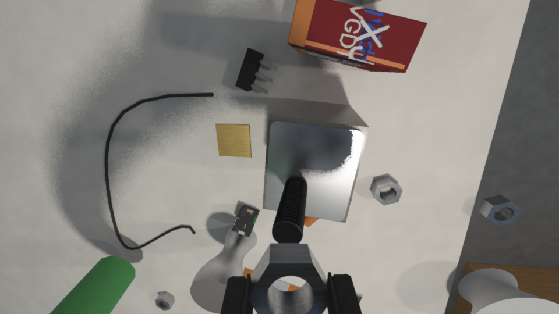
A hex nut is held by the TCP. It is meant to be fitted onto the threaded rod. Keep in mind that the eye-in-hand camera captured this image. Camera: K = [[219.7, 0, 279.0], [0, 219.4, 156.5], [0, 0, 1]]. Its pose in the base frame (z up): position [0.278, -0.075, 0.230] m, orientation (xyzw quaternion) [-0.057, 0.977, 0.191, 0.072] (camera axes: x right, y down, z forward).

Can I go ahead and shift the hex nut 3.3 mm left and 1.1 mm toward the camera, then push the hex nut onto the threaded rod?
No. Tilt the hex nut's tail end 8° left and 16° away from the camera, pivoting on its leading end. Then make that move, and slide it straight on.

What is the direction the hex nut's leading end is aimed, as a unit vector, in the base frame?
[0.15, 0.27, -0.95]

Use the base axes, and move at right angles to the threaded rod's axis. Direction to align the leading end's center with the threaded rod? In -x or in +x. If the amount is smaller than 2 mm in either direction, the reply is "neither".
+x

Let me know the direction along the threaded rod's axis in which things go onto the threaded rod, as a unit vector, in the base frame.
[0.00, 0.00, -1.00]

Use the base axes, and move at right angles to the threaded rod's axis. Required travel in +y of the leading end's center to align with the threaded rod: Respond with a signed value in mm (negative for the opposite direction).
-1.2
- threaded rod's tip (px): [286, 234]
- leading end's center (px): [288, 272]
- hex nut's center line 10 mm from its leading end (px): [289, 290]
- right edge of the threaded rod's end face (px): [301, 237]
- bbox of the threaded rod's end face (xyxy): [272, 222, 301, 246]
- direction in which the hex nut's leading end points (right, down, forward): [-0.02, -0.12, 0.99]
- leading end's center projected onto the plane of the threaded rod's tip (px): [293, 237]
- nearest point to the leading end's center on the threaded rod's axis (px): [280, 269]
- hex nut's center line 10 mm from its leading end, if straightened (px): [284, 295]
